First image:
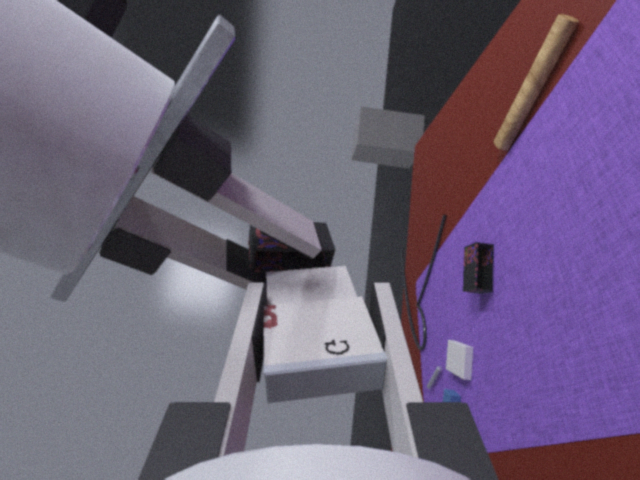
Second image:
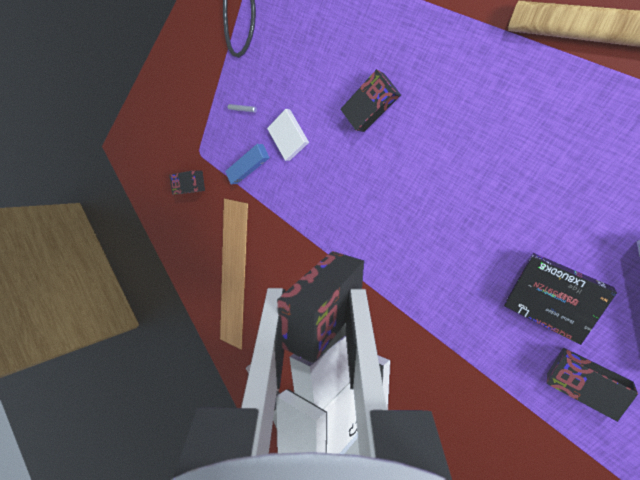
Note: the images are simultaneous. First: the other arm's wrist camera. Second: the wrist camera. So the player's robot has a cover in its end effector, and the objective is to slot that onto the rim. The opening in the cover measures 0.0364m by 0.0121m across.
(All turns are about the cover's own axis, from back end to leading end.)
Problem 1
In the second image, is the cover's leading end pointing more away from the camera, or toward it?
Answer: Away
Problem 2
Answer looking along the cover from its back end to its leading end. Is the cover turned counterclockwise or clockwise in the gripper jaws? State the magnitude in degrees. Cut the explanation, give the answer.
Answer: 30 degrees clockwise
